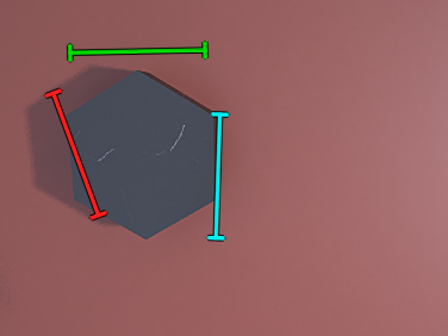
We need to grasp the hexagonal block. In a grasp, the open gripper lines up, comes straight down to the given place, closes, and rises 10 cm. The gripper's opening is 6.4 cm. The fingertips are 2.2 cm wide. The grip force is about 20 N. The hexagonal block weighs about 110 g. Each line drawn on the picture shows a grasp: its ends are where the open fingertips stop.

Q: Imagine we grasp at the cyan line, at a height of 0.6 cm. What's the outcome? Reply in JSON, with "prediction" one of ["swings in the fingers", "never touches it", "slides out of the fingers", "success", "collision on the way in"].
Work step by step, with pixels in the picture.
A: Open fingertips: [215, 237] and [219, 114]
Way in: a finger hits the hexagonal block at [192, 112].
Answer: {"prediction": "collision on the way in"}
